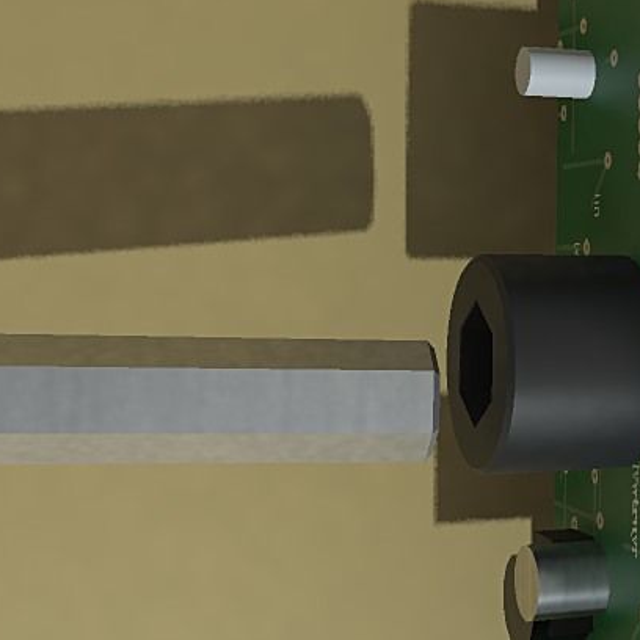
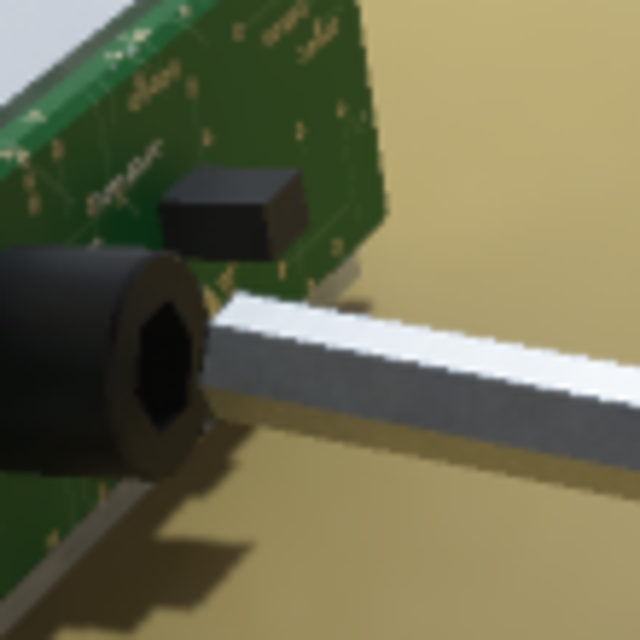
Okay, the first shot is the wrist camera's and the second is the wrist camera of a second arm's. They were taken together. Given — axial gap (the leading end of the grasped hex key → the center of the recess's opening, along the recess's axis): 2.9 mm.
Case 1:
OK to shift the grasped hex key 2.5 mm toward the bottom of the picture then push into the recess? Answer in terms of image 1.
Not yet. That move goes the wrong way. Tilt the grasped hex key's back end 2 deg toward the bottom of the picture and 8 deg to the near side, pivoting on its tip. Turn it 4 deg clockwise, as seen from its back end. Move the grasped hex key 2.5 mm toward the top of the picture. Then slide it straight in.
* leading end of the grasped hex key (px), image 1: (433,401)
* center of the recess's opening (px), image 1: (475,363)
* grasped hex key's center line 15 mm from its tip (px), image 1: (204,399)
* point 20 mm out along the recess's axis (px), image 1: (174,370)
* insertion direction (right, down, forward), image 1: [0.91, 0.02, 0.42]
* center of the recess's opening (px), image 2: (164,366)
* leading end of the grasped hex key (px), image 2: (220,354)
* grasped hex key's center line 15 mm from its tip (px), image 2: (430,395)
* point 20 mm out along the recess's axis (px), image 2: (445,379)
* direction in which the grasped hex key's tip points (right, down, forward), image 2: [-0.92, -0.20, 0.34]
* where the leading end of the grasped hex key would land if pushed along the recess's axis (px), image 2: (181,352)
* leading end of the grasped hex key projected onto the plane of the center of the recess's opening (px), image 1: (474,399)

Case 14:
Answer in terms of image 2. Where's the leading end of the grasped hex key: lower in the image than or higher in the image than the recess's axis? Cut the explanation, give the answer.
higher

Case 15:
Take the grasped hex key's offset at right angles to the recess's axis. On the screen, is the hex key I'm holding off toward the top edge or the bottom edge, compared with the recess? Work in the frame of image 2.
top
